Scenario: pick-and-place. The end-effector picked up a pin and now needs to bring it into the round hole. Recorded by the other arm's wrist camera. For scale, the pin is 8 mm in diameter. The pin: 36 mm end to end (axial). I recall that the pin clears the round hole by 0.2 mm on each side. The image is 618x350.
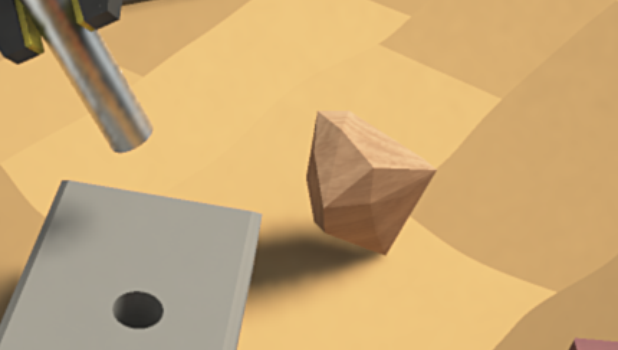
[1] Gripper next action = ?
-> Tilt the pin's rear end 29 degrees right and 3 degrees towards the camera, pivoting on its tip. Shift the pin 2.5 mm right and 25.0 mm towards the camera. Then slide it straight in.
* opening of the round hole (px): (138, 309)
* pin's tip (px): (131, 136)
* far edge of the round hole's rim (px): (138, 291)
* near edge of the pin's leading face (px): (130, 151)
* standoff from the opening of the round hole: 15.4 mm
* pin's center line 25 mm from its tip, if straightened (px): (138, 3)
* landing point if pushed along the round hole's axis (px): (128, 205)
